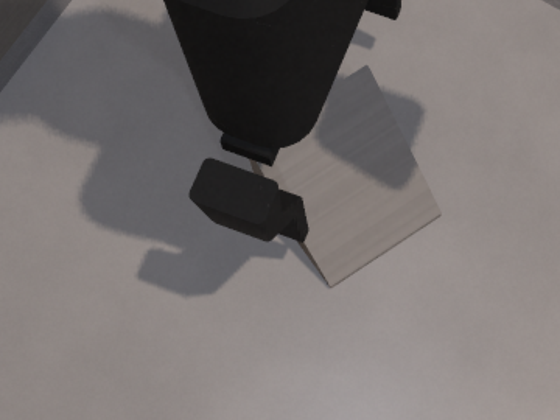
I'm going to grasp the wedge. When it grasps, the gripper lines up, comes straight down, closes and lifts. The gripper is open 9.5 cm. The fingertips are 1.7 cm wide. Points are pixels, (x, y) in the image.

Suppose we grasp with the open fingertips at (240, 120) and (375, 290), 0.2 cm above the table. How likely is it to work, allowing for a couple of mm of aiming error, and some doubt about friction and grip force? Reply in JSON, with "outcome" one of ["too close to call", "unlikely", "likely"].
{"outcome": "too close to call"}
